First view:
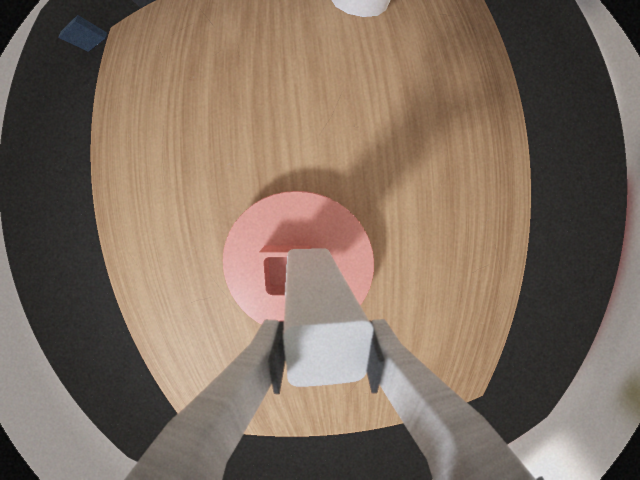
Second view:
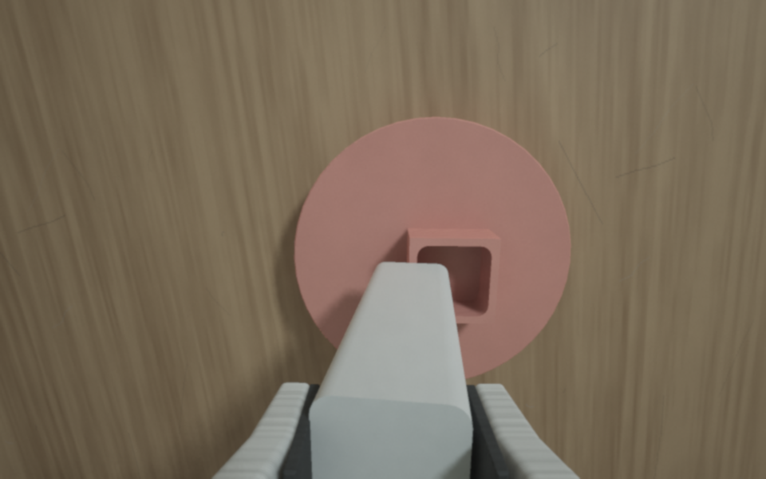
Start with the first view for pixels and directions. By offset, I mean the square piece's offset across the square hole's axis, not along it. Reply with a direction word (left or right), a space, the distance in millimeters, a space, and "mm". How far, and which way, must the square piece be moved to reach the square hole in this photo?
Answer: left 17 mm
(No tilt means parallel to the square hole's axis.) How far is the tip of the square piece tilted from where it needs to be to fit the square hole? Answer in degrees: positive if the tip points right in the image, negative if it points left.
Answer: -5°
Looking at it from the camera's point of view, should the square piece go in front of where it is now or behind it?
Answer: behind
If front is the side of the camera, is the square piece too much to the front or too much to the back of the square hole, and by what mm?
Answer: Too much to the front, 11 mm.
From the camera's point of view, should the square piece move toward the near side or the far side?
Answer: Toward the far side.
